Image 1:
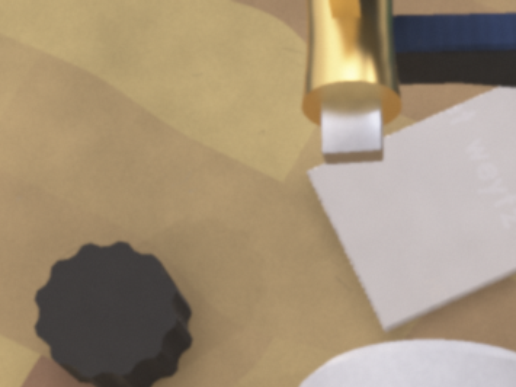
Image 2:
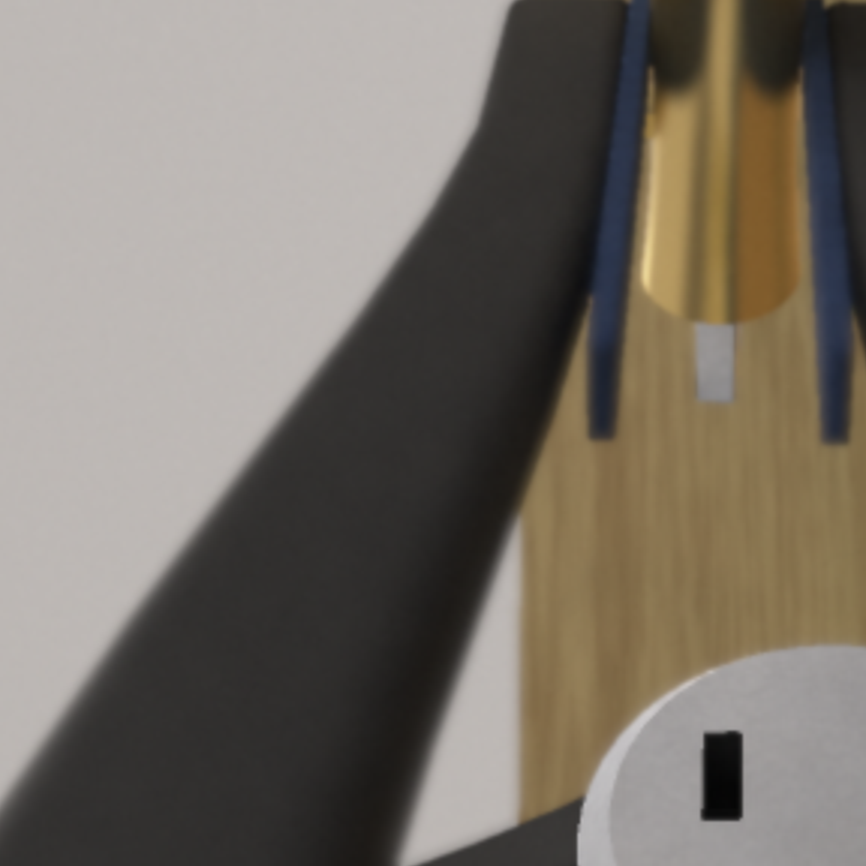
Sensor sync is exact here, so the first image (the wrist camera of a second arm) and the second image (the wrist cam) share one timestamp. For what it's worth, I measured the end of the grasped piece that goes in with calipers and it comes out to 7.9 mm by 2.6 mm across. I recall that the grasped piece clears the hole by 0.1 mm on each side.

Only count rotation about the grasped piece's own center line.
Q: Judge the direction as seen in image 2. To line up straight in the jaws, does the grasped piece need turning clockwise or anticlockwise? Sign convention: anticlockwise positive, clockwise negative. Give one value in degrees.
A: 3

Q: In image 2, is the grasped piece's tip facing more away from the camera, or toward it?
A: away

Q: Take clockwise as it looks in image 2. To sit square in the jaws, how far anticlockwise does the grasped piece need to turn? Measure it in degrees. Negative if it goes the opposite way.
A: 3

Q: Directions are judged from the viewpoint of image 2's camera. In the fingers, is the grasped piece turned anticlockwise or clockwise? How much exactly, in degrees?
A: 3° clockwise
